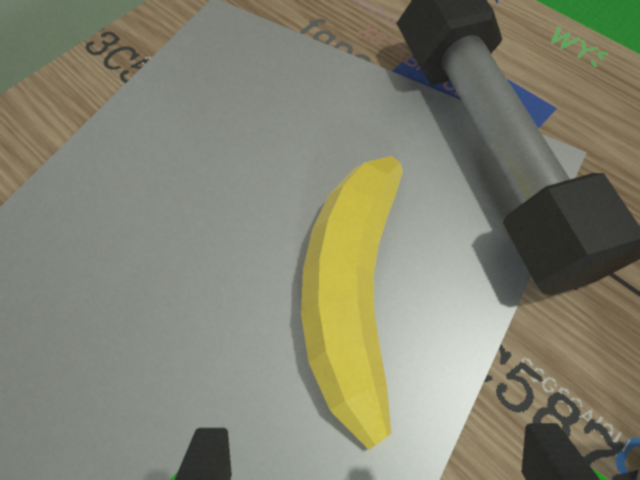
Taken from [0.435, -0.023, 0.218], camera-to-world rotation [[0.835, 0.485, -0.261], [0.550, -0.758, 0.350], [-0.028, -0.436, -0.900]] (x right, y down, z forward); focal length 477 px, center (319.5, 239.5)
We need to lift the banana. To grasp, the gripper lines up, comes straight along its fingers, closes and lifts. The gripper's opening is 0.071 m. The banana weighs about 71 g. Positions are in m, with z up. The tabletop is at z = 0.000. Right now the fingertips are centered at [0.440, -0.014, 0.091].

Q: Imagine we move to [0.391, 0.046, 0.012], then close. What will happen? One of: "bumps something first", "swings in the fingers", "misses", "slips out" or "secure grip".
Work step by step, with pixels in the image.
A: Open fingertips: [259, 276] and [412, 273]
Their height above the table: 0.012 m
Way in: clear.
The fingers overlap it by 0.026 m from their tips.
Width at the pads: 0.033 m
Once gripped, the pads press on it about 10° from head-on.
Weight: about 71 g
Center of mass: [349, 275]
The pads can hold that.
Answer: secure grip
